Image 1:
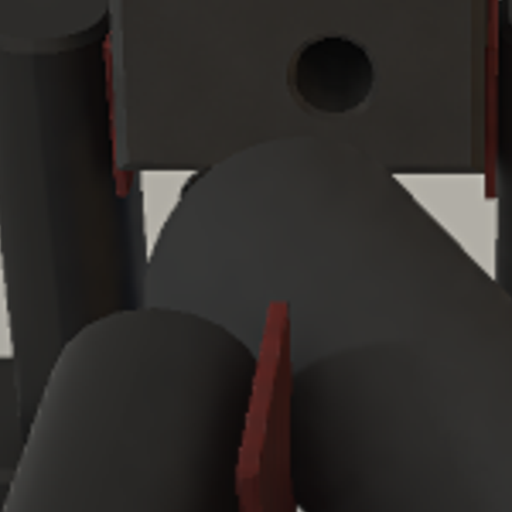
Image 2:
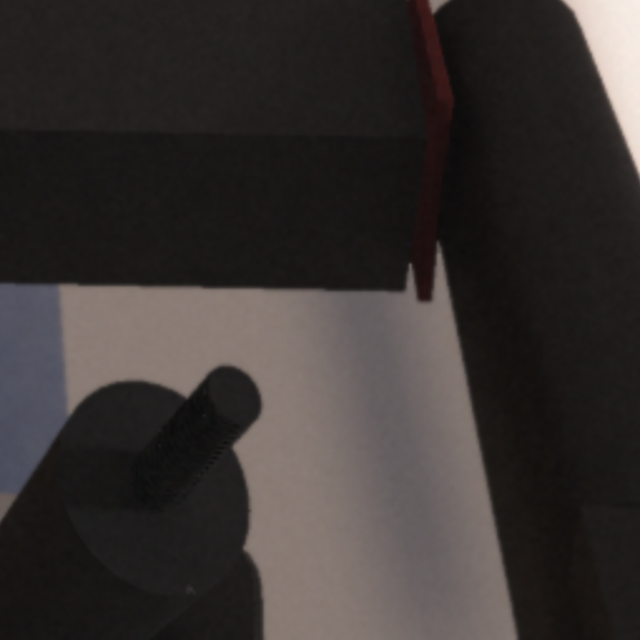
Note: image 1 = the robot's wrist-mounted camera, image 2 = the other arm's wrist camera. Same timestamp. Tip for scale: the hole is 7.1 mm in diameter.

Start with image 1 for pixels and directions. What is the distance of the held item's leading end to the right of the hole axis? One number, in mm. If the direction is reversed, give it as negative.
-6.5
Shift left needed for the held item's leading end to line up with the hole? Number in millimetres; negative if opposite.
-6.5
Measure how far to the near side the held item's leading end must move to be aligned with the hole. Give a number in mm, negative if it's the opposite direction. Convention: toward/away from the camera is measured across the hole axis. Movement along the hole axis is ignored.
4.4
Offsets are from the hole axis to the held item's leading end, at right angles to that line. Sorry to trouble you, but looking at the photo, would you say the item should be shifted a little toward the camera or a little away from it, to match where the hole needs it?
toward
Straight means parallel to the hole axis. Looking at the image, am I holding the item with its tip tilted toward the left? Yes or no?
Yes
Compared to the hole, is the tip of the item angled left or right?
Left.
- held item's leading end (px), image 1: (213, 198)
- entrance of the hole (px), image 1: (333, 77)
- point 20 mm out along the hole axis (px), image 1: (313, 154)
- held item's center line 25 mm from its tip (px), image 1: (329, 321)
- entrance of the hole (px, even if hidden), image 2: (153, 198)
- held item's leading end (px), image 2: (235, 393)
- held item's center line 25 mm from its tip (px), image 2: (119, 523)
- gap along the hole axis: 24.1 mm
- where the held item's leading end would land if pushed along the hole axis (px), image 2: (243, 222)
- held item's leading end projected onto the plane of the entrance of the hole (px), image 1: (249, 100)
